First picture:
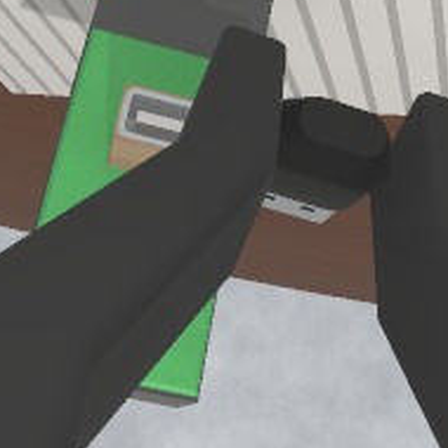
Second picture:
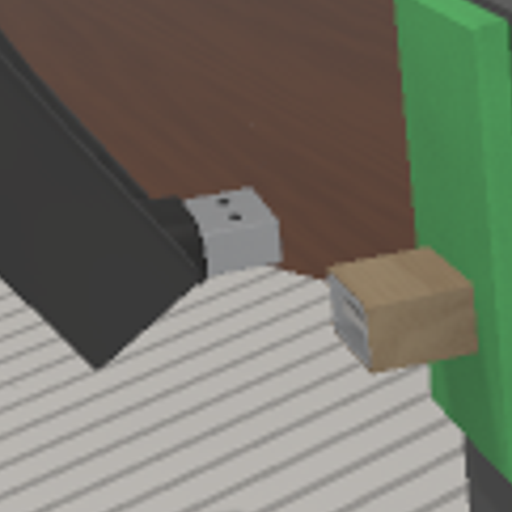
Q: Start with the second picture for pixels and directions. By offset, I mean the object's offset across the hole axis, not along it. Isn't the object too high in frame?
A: Yes

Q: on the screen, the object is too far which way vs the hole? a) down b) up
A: b

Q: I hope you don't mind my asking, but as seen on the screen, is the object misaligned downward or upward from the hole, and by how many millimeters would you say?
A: Upward, 16 mm

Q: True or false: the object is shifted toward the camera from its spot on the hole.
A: False

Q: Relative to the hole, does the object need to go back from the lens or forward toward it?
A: Forward toward the lens, 16 mm.

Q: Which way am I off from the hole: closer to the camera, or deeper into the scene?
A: Deeper into the scene.
